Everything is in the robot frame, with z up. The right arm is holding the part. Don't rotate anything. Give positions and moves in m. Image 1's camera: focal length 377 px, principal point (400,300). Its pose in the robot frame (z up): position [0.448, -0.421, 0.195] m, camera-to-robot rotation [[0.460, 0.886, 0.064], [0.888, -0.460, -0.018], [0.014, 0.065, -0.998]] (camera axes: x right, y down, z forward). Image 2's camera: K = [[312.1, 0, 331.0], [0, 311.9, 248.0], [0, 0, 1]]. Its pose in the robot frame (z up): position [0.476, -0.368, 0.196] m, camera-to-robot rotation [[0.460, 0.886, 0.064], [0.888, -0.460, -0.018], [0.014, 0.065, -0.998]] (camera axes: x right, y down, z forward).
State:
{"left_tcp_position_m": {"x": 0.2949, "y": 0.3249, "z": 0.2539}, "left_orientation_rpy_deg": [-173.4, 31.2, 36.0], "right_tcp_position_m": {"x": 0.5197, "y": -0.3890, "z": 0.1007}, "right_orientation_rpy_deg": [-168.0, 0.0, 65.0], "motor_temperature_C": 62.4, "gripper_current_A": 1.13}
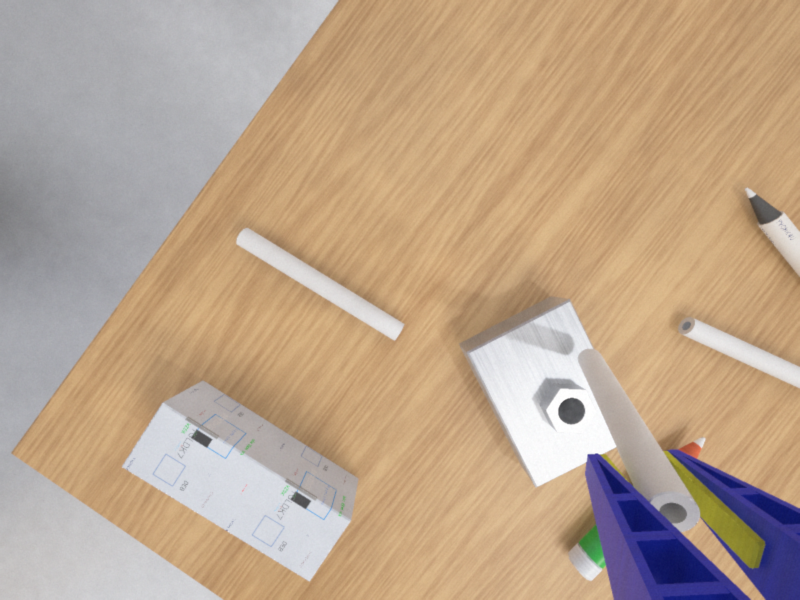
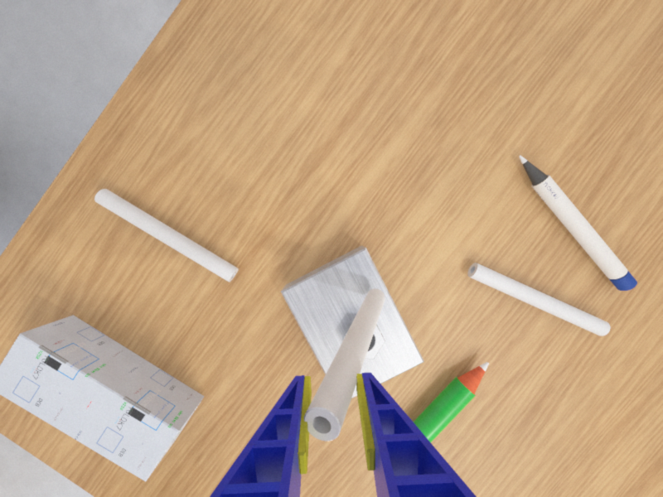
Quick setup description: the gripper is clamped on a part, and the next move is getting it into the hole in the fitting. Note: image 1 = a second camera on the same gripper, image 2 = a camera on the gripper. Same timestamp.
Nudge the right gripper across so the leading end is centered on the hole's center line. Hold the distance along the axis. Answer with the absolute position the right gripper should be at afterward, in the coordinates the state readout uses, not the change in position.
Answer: {"x": 0.5389, "y": -0.4054, "z": 0.1007}
